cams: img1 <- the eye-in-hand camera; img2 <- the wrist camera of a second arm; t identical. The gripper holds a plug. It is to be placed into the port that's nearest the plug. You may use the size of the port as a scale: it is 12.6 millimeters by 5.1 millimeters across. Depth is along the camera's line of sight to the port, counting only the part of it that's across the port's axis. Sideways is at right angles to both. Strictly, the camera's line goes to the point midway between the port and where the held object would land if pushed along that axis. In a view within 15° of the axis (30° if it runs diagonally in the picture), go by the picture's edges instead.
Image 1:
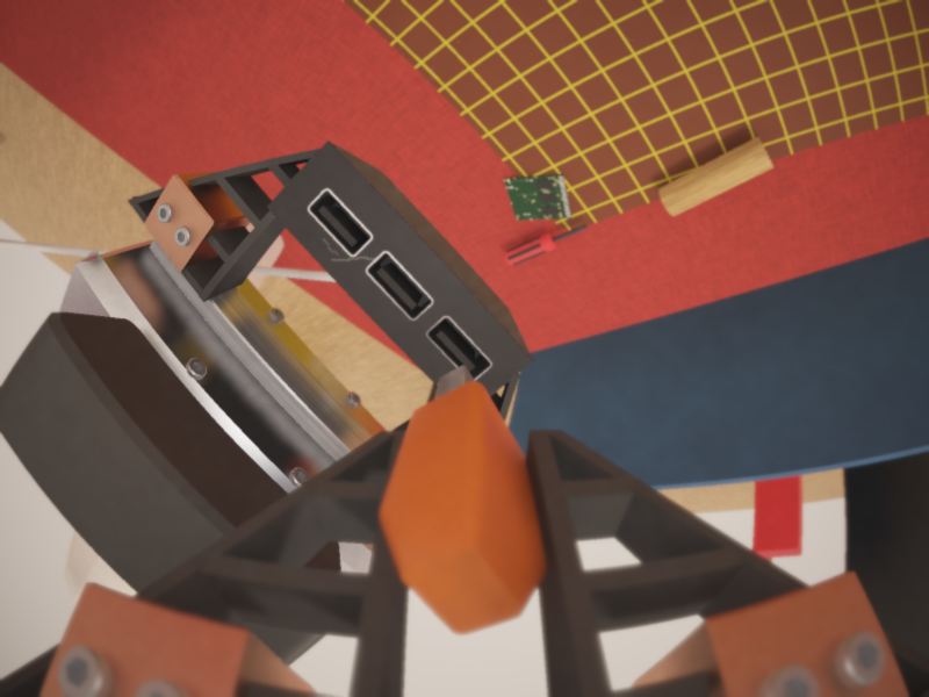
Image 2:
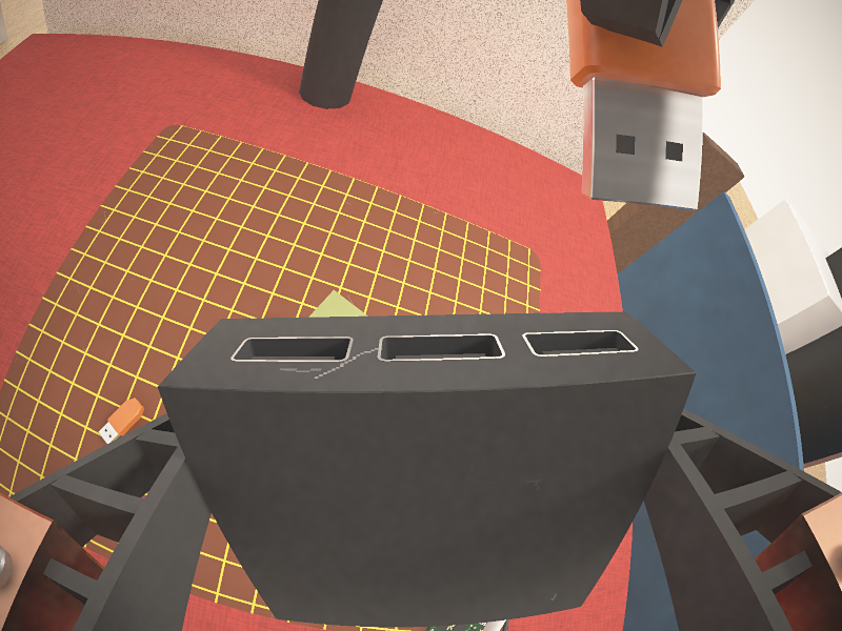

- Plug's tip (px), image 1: (471, 403)
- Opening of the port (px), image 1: (459, 349)
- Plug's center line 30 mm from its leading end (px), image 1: (467, 526)
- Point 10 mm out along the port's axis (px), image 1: (458, 366)
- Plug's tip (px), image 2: (639, 202)
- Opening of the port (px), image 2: (581, 342)
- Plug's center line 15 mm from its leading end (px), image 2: (642, 60)
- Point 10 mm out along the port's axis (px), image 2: (594, 257)
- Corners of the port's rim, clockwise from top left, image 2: (523, 334), (617, 331), (637, 350), (536, 355)
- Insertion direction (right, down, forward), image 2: [0.00, 0.92, 0.39]
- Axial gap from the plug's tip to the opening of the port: 16 mm
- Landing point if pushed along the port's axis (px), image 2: (616, 345)
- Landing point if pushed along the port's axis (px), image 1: (470, 368)
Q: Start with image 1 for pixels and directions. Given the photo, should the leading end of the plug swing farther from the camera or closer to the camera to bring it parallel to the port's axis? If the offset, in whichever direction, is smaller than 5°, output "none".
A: none
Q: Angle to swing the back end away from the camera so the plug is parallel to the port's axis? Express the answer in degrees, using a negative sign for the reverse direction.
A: 1
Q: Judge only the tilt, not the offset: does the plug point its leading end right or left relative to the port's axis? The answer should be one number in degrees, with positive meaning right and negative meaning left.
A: 1
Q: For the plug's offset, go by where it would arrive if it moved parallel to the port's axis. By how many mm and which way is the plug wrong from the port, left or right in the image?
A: 2 mm right
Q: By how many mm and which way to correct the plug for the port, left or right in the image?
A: 2 mm left
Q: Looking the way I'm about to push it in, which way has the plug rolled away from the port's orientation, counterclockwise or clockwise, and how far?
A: Clockwise, 13°.
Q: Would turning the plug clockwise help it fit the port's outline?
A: No.
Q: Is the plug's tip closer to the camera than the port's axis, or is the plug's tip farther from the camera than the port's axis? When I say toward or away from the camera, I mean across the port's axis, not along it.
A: Farther
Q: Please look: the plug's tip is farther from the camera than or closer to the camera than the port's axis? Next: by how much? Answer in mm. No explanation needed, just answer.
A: Farther, 4 mm
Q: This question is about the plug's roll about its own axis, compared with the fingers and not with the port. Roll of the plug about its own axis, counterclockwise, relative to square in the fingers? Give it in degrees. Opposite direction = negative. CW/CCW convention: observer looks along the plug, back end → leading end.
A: 29
